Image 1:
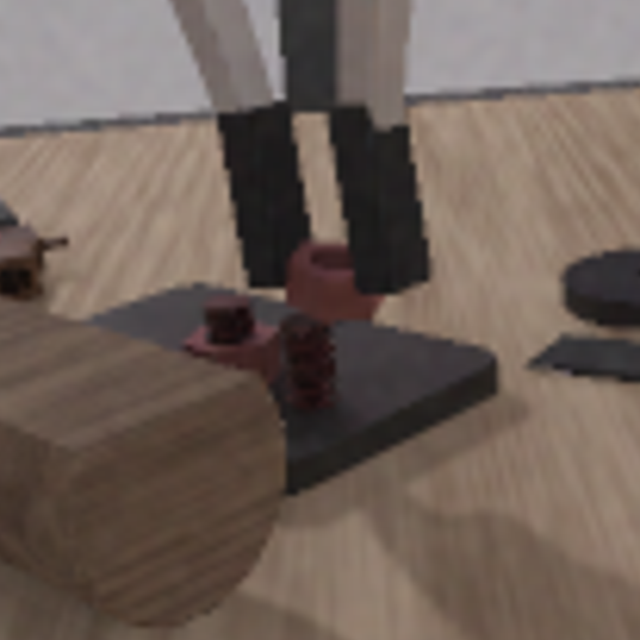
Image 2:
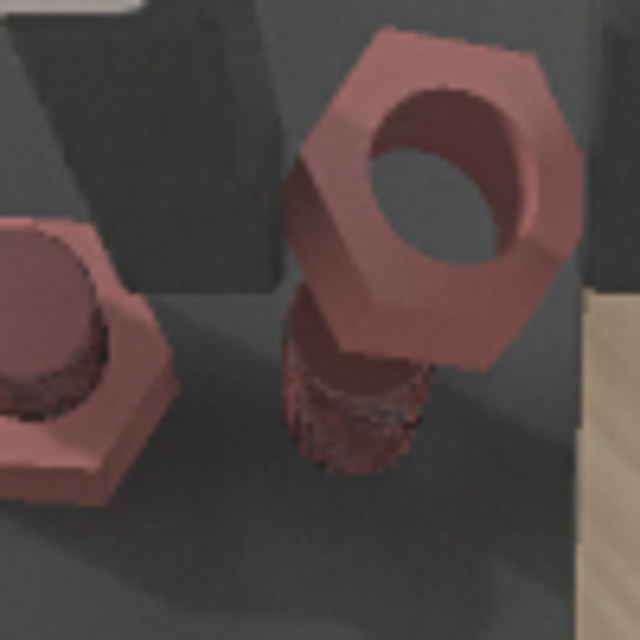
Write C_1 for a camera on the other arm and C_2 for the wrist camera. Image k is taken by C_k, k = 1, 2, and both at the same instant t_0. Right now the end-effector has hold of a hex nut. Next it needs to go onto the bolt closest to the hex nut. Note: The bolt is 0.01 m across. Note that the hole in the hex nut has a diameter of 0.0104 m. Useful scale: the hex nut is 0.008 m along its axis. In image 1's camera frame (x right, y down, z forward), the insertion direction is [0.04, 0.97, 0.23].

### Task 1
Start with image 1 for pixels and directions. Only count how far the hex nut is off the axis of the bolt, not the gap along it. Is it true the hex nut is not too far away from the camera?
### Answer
No

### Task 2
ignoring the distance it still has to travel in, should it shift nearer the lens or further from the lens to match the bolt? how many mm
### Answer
nearer the lens, 1.2 mm

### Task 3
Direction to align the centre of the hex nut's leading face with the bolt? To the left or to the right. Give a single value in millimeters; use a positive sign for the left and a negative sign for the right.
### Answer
5.9

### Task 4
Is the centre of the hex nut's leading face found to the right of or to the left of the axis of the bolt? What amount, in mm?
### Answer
Right, 5.9 mm

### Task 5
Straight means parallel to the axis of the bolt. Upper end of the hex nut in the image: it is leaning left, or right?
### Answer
right

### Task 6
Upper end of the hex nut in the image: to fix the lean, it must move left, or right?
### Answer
left
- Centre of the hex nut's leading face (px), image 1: (336, 302)
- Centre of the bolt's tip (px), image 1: (305, 320)
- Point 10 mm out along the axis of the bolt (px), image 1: (299, 266)
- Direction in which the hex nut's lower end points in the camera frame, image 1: [-0.11, 0.94, 0.32]
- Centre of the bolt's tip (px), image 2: (362, 326)
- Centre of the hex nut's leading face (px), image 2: (417, 234)
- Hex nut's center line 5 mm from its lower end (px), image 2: (438, 201)
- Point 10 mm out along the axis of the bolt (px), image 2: (371, 263)
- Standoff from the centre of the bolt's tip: 2.3 mm
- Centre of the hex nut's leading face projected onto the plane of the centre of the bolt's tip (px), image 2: (414, 249)
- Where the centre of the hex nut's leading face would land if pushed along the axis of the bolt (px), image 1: (337, 314)

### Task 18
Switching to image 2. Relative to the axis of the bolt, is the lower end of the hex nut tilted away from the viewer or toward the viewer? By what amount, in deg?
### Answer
Toward, 2°
